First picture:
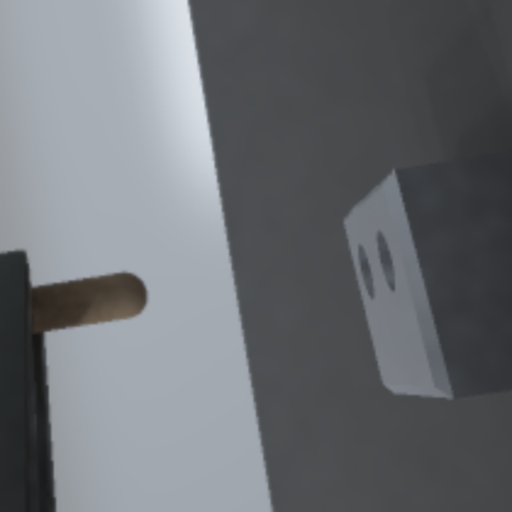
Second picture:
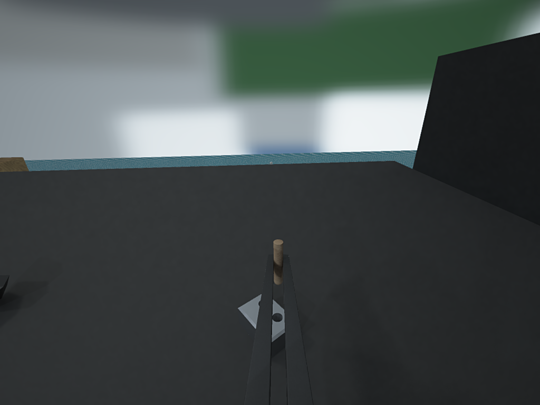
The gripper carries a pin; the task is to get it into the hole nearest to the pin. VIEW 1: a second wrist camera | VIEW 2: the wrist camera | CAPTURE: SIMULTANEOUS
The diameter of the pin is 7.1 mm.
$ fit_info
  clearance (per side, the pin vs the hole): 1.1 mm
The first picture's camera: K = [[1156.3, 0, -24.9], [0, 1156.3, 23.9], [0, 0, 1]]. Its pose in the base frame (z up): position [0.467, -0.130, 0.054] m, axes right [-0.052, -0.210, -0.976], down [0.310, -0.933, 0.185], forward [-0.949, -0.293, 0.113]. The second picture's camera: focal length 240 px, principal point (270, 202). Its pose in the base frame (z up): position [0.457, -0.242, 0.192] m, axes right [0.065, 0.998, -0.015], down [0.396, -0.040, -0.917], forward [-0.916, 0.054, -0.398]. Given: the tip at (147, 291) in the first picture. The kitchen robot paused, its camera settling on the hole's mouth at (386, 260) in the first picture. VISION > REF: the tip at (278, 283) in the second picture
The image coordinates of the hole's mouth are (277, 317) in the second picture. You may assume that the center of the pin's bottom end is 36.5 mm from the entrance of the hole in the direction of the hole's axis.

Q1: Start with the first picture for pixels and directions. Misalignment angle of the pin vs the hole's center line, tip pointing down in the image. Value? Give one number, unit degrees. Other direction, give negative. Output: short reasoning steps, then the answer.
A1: Tip at (147, 291)
10 mm back along its center line: (84, 301)
If it were straight, that would be at (84, 301)
The difference has a component of 0.0 px down in the image
At about 6.55 px/mm, that's 0.0 / 6.55 = 0.0 mm
Its back end leans asin(0.0 / 10) = 0° that way
=> 0
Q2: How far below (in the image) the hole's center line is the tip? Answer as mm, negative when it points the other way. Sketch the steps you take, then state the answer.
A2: Tip at (147, 291), hole at (386, 260)
Gap along the axis ≈ 36.5 mm
Pushed straight in, it lands at (384, 253)
Its miss has a component of 7.0 px up in the image
Scale that way ≈ 6.77 px/mm
Offset = 7.0 / 6.77 = 1.0 mm
=> -1.0
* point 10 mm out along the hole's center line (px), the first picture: (319, 271)
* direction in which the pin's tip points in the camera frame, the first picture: [0.98, -0.18, -0.11]
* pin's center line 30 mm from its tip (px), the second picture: (278, 252)
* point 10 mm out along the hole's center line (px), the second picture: (277, 308)
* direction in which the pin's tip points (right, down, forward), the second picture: [0.02, 0.92, 0.40]
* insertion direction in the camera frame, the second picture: [0.02, 0.92, 0.40]
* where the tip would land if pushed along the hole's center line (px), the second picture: (278, 316)
